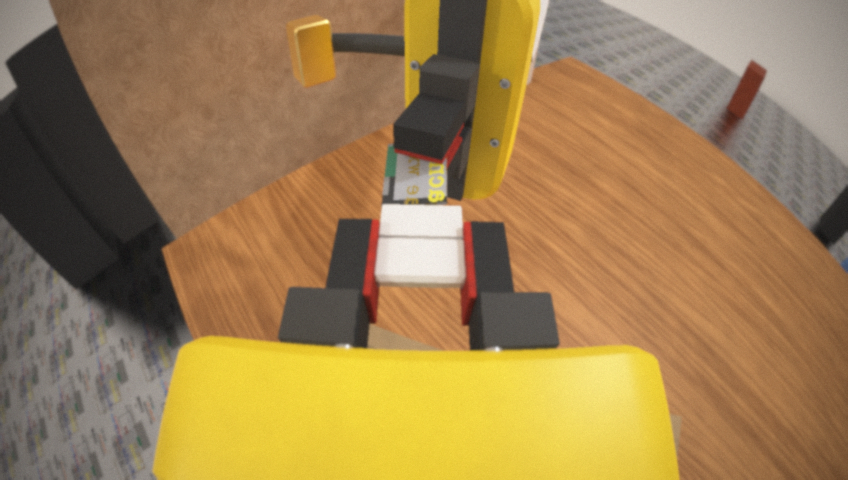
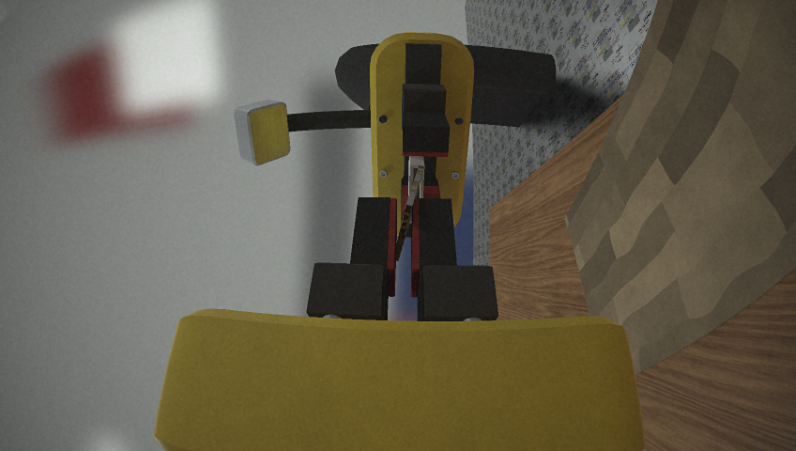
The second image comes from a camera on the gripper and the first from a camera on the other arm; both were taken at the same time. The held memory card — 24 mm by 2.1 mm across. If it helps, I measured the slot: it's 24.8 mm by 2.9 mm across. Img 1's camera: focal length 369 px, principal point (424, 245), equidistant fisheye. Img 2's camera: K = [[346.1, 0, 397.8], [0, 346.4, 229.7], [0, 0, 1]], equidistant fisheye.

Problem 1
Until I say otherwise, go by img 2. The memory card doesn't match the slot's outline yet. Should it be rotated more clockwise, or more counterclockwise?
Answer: It should be rotated more counterclockwise.
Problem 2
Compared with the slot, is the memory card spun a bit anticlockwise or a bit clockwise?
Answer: clockwise
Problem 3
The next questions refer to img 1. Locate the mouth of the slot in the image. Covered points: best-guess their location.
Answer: (421, 211)
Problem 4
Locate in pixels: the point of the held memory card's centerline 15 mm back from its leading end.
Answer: (415, 173)
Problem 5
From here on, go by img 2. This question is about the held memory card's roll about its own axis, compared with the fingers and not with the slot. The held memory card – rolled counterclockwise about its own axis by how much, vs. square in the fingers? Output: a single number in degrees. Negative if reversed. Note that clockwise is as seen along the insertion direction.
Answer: -11
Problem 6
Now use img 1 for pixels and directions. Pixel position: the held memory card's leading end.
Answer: (413, 205)
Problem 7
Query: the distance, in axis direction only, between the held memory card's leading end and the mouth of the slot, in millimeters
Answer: 2.1 mm
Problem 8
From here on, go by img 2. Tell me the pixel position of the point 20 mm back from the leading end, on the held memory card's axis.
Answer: (407, 216)
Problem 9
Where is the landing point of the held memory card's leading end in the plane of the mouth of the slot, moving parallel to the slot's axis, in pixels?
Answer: (415, 189)
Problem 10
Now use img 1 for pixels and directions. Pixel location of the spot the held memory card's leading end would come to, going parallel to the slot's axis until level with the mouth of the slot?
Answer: (413, 209)
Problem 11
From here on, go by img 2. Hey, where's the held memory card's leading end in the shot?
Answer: (415, 191)
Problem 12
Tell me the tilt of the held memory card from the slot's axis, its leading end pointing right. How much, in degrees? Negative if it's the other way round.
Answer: 9
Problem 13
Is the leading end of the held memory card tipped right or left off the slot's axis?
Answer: Right
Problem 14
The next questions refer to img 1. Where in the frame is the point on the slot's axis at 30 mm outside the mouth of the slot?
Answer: (422, 158)
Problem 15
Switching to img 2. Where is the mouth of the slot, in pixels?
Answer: (416, 195)
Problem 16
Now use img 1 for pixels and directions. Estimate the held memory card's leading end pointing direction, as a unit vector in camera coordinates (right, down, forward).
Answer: [-0.02, 0.88, -0.48]
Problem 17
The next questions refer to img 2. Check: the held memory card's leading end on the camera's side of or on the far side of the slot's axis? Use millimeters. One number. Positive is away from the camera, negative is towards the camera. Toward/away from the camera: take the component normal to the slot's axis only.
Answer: -2.8
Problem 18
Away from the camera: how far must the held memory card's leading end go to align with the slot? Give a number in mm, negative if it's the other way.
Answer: 2.8
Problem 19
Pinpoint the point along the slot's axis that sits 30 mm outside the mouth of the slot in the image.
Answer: (417, 235)
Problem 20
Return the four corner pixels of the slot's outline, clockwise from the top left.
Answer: (413, 168), (420, 168), (418, 220), (412, 220)
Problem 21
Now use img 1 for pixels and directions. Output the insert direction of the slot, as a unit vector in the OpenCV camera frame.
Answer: [-0.01, 0.79, -0.61]
